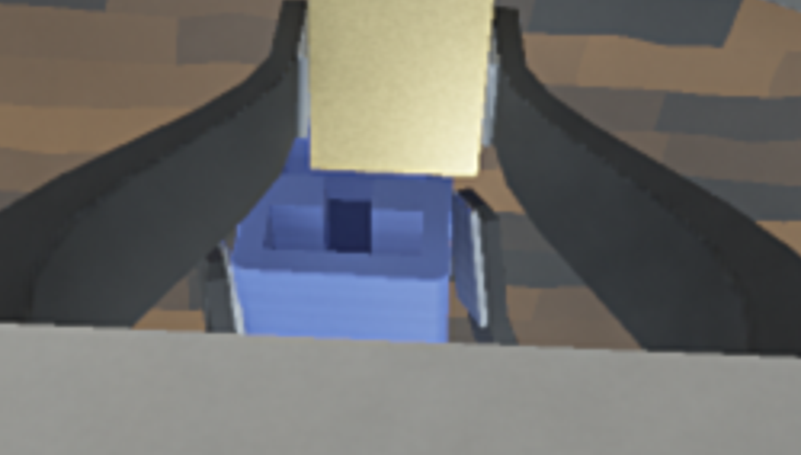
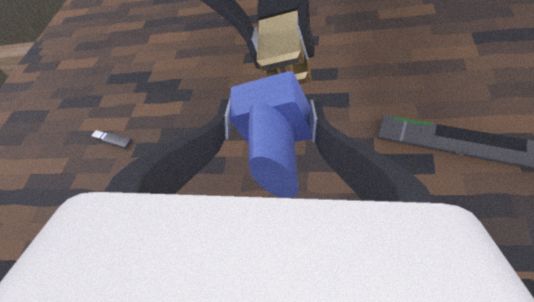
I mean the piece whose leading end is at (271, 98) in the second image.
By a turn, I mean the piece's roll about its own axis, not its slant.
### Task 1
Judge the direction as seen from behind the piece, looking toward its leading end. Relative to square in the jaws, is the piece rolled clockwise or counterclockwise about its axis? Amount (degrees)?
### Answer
Counterclockwise, 21°

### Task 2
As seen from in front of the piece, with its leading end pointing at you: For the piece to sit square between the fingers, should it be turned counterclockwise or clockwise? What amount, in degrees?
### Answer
Counterclockwise, 21°

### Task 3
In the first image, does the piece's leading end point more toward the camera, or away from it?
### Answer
Toward

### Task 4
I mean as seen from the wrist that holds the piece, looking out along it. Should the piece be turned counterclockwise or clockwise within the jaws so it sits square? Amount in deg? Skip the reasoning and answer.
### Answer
Clockwise, 21°
